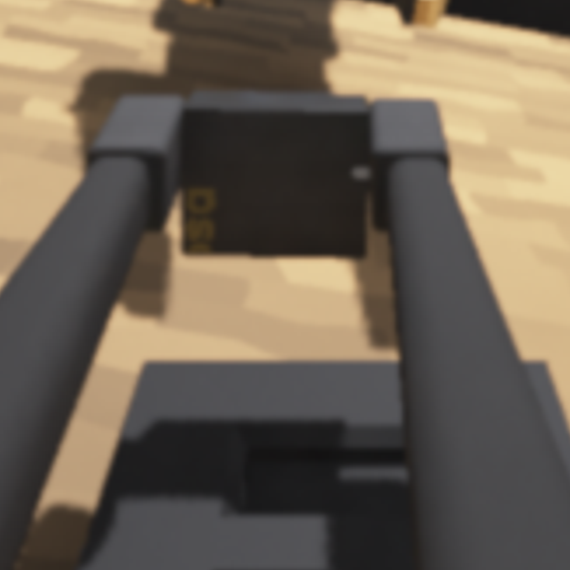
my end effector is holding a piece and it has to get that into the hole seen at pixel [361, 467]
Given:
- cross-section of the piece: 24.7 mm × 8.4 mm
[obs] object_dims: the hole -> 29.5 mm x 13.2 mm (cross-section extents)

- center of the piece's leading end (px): (275, 249)
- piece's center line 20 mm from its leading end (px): (277, 103)
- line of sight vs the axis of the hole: 54°
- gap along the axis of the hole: 21.8 mm
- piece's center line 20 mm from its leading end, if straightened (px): (274, 107)
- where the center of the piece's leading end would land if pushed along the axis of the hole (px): (276, 397)

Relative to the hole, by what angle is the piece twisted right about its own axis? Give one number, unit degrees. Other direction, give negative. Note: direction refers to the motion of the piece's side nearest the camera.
-1

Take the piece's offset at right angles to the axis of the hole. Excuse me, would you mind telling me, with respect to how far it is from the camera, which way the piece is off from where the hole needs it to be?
Too far from the camera

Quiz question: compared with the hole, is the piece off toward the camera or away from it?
Away from it

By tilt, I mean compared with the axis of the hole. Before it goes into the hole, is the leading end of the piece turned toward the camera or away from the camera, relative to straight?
toward

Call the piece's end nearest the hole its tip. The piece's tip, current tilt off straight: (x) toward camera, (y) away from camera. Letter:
x
